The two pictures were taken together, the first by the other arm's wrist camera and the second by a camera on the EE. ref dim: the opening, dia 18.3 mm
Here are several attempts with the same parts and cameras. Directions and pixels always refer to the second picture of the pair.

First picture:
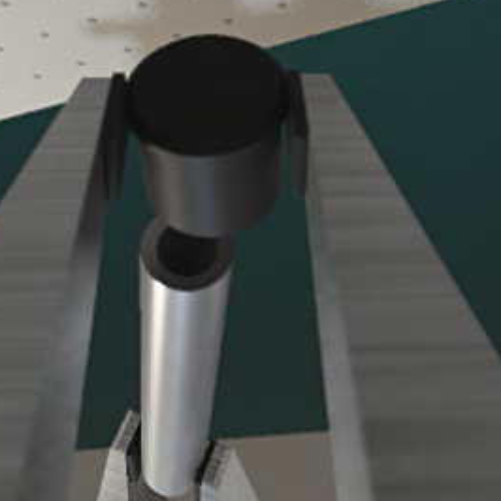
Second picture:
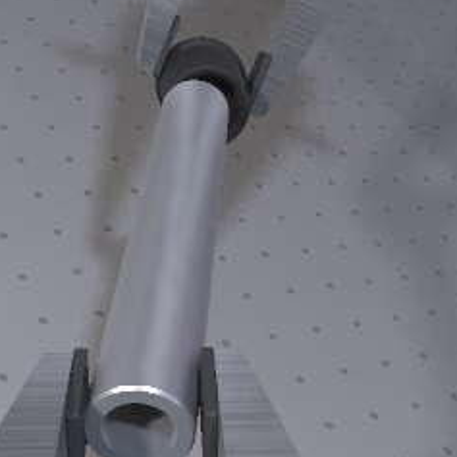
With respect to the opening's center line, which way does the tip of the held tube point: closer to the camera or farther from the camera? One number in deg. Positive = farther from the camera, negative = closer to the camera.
-1
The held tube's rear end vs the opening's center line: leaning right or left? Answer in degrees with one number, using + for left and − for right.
9
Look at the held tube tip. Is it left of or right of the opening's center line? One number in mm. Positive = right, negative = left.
-3.3
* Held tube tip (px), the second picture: [195, 112]
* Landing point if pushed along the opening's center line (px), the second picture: [191, 92]
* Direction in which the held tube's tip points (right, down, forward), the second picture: [0.04, -0.55, 0.83]
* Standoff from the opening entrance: 16.1 mm

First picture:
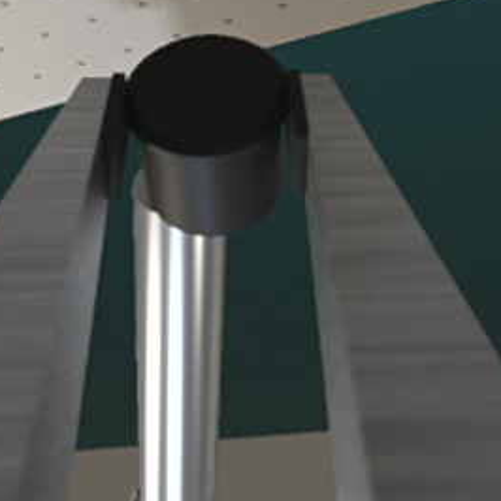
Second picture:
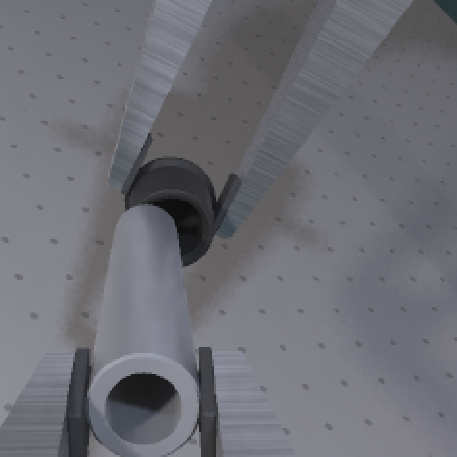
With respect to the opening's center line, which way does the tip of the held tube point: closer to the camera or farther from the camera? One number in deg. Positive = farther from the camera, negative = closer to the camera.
12
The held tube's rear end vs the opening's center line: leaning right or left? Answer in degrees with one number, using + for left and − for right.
-1
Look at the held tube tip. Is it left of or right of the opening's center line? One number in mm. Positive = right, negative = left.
-7.0
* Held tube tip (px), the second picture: [146, 236]
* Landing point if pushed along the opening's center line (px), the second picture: [146, 229]
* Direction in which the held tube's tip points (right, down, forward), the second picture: [-0.08, -0.27, 0.96]
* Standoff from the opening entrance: 4.3 mm

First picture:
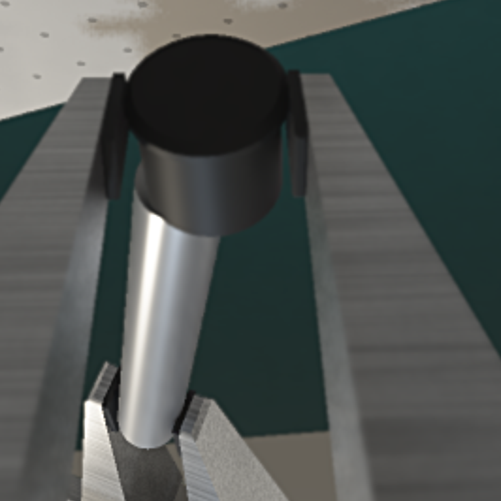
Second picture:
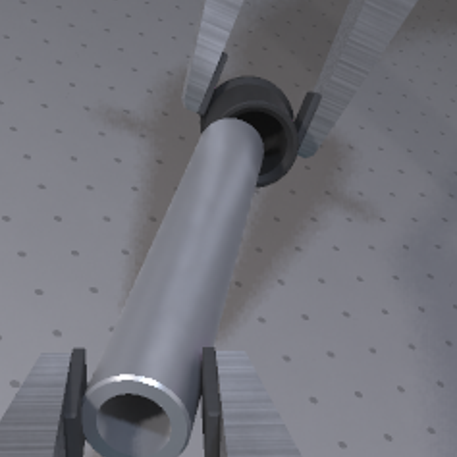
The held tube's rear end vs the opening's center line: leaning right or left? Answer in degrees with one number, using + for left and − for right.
11
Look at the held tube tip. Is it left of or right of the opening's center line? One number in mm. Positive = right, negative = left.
-6.3
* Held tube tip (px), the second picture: [230, 150]
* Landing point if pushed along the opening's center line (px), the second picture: [230, 146]
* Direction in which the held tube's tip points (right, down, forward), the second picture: [0.13, -0.47, 0.87]
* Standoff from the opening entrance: 3.2 mm

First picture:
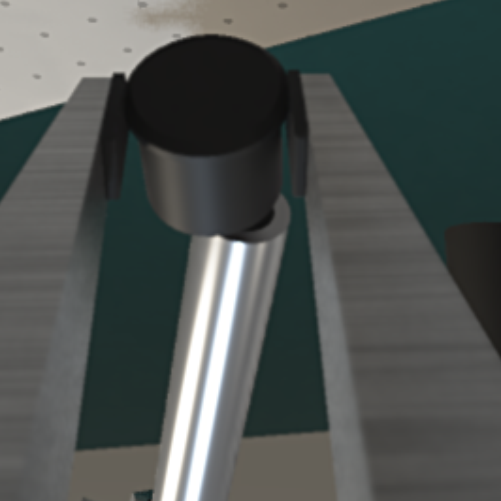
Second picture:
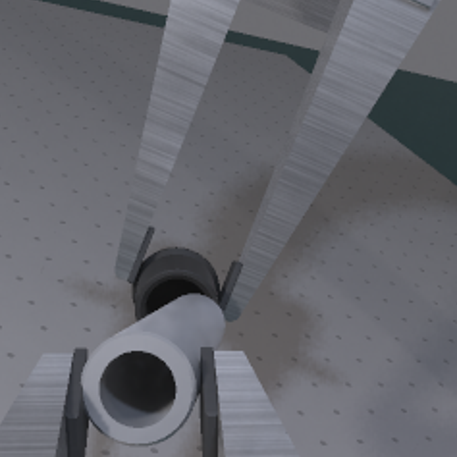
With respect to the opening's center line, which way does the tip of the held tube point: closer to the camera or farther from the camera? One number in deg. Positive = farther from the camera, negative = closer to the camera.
13
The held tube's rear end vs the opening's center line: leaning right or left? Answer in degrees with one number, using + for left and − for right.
5
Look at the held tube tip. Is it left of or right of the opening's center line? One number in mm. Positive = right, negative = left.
4.4
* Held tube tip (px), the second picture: [194, 325]
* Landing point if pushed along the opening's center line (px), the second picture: [193, 316]
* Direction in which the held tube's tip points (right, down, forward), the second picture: [0.04, -0.04, 1.00]
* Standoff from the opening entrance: 8.4 mm

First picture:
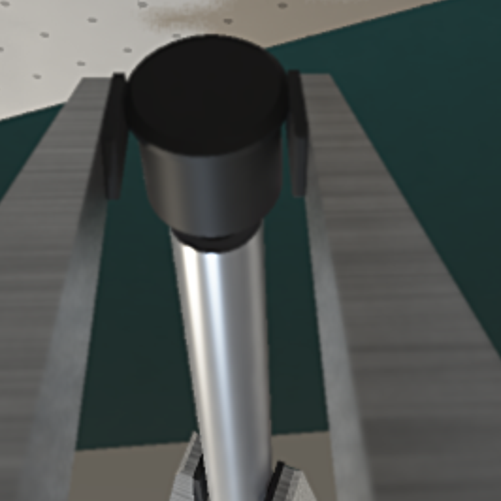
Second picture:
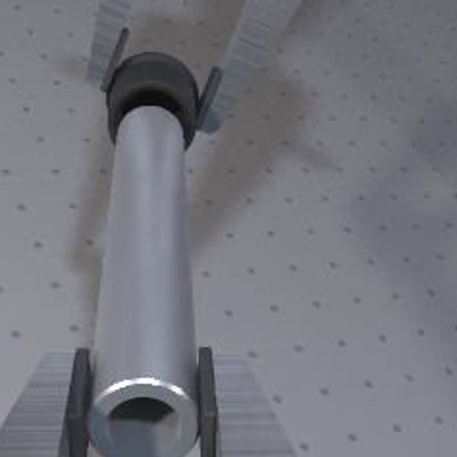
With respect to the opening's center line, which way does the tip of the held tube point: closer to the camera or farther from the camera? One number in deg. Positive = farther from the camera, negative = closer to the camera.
0
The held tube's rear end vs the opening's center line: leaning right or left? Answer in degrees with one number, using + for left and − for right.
0
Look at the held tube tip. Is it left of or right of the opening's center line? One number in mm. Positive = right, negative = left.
-0.4
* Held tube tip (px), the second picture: [150, 137]
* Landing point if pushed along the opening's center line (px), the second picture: [150, 124]
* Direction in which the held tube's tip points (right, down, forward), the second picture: [-0.06, -0.50, 0.86]
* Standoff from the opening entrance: 9.9 mm

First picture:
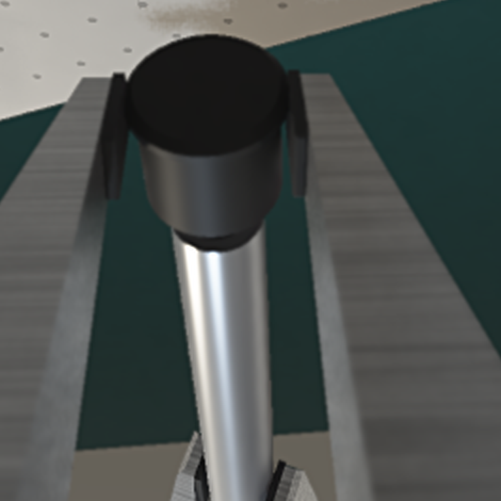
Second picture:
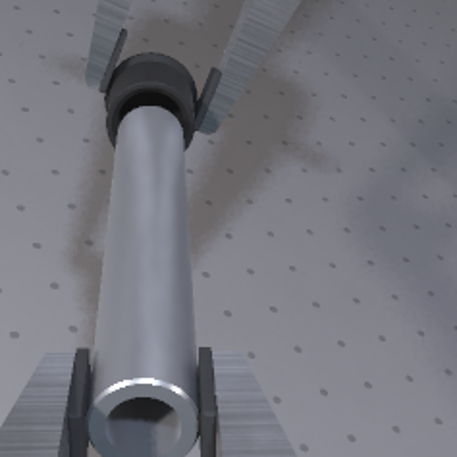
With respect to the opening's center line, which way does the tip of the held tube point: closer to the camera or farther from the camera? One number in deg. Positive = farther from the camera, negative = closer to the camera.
0
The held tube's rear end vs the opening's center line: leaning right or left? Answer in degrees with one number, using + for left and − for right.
0
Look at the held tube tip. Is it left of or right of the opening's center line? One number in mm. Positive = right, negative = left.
0.0
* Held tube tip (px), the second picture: [150, 137]
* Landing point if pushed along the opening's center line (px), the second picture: [150, 125]
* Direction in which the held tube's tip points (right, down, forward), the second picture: [-0.06, -0.50, 0.86]
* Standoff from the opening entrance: 9.4 mm
